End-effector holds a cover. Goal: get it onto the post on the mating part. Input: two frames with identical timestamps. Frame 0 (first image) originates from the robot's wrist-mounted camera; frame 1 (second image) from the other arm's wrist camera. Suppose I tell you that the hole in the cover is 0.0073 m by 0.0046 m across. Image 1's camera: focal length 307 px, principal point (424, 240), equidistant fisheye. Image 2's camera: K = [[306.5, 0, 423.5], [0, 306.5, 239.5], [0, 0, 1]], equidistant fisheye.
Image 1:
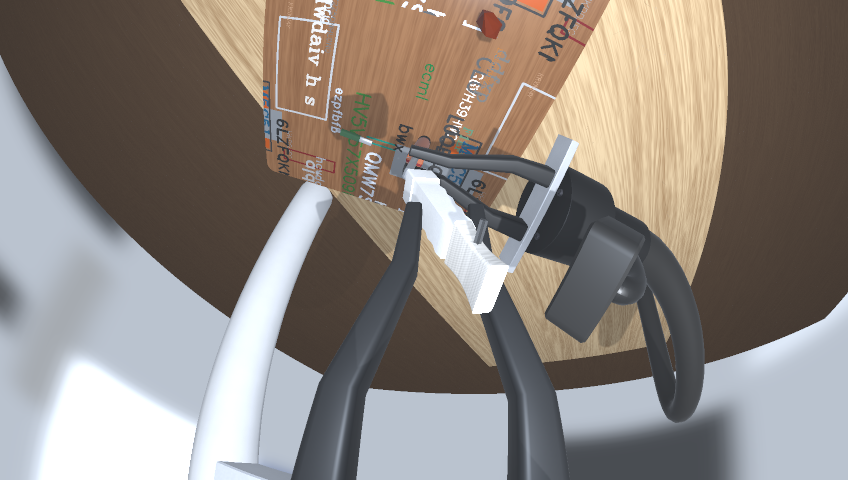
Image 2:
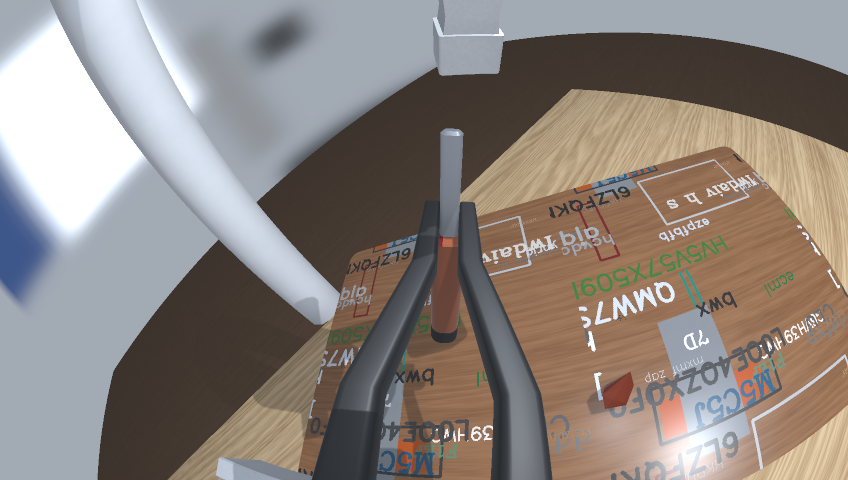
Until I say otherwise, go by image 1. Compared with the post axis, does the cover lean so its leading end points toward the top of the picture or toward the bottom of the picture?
up

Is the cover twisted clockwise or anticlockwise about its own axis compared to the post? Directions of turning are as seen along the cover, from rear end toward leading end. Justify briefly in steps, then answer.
Across its leading end, its midline runs from (404, 183) to (429, 185)
Matched to the post, that would run from (405, 181) to (429, 187)
So it's rolled about 10° anticlockwise
So: anticlockwise

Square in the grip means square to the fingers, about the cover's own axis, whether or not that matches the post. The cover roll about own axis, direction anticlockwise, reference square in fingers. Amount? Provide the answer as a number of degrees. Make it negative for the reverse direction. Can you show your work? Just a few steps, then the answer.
Across its leading end, its midline runs from (404, 183) to (429, 185)
Square in the fingers, that would run from (404, 186) to (429, 183)
So it's rolled about 11° clockwise
So: -11

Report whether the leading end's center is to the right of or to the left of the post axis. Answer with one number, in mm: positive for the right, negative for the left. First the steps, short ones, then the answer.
Leading end at (417, 184), post at (407, 174)
Gap along the axis ≈ 21.6 mm
Pushed straight on, it lands at (421, 173)
Its miss has a component of 14.3 px to the right
Scale that way ≈ 1.94 px/mm
Offset = 14.3 / 1.94 = 7.4 mm
So: 7.4

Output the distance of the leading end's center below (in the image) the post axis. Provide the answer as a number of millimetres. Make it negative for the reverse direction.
-0.6

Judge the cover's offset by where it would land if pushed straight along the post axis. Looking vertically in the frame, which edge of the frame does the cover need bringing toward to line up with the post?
The bottom edge
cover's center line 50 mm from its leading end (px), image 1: (458, 244)
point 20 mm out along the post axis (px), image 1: (401, 184)
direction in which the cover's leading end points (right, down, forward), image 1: [-0.27, -0.52, 0.81]
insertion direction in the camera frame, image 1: [0.07, -0.44, 0.90]
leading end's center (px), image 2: (465, 62)
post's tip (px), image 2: (451, 129)
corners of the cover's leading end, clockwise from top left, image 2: (433, 53), (487, 51), (499, 74), (439, 76)
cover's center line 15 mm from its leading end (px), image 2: (467, 8)
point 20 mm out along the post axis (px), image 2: (452, 63)
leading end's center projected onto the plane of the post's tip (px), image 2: (462, 139)
